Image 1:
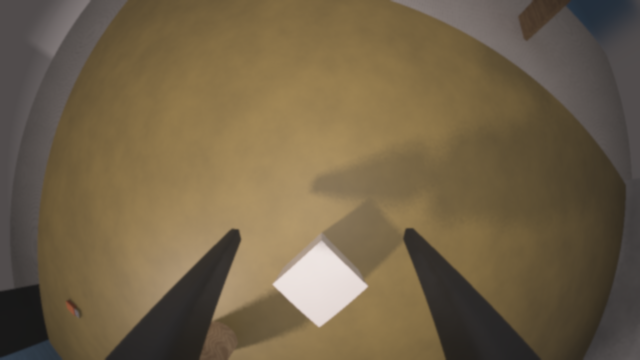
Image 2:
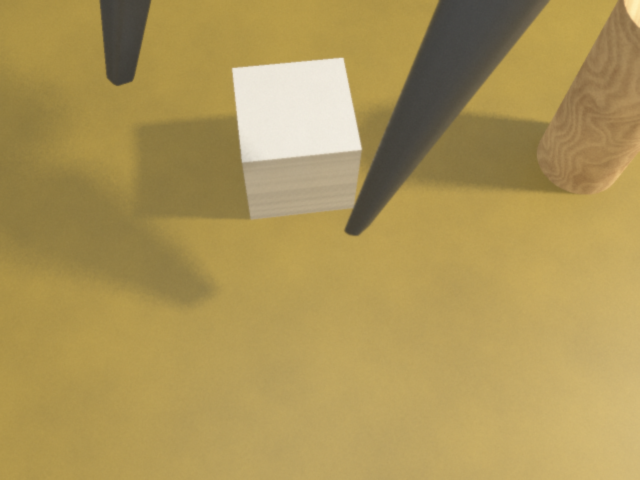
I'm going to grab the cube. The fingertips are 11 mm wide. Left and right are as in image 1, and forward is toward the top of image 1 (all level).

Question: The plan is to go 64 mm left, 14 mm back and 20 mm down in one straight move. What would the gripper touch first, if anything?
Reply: The cube
